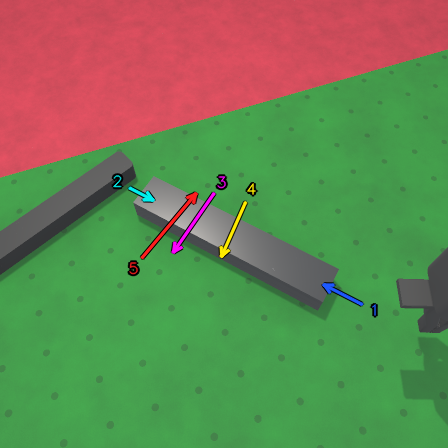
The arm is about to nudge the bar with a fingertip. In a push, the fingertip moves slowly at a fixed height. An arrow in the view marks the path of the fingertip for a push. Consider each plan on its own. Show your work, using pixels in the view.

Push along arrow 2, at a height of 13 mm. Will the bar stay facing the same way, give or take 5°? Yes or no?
Center of mass: (232, 240)
Path: (130, 188) to (152, 199)
The line of the push goes through the center of mass.
That leaves almost no lever to turn it.
Answer: Yes

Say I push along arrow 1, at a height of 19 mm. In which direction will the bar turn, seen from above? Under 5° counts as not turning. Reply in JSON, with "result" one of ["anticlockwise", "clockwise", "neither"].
Center of mass: (232, 240)
Path: (361, 304) to (324, 284)
The line of the push goes through the center of mass.
That leaves almost no lever to turn it.
Answer: {"result": "neither"}
